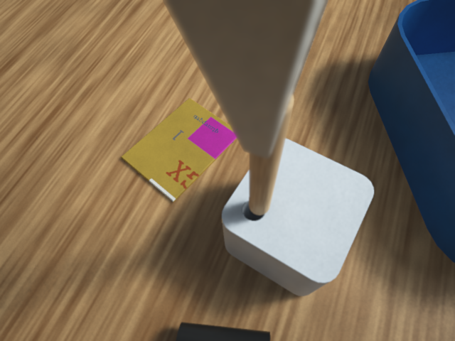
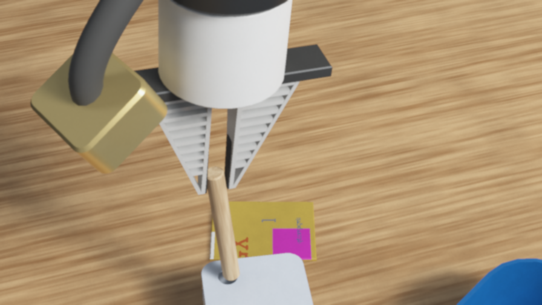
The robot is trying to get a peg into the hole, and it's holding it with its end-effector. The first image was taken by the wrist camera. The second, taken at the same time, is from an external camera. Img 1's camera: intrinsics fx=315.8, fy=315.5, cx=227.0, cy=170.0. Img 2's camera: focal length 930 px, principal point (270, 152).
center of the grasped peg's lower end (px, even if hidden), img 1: (259, 205)
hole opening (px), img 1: (253, 210)
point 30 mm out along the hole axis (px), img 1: (257, 181)
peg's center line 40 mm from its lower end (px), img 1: (263, 170)
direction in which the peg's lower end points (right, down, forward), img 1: [0.06, 0.39, 0.92]
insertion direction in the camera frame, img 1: [0.02, 0.47, 0.88]
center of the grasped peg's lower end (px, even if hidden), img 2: (231, 274)
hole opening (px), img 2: (227, 276)
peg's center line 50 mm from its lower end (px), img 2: (221, 214)
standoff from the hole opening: 3.7 mm
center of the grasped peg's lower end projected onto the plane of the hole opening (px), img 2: (231, 278)
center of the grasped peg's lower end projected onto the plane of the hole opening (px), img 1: (258, 208)
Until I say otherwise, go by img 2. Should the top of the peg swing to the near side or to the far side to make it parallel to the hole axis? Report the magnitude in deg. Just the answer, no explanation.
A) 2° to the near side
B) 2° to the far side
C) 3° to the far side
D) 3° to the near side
B
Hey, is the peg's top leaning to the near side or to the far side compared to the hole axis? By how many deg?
near side, 2°
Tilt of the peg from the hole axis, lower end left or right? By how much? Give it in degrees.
right, 5°
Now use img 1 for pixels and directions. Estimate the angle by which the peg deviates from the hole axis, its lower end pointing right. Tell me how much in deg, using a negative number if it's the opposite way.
1
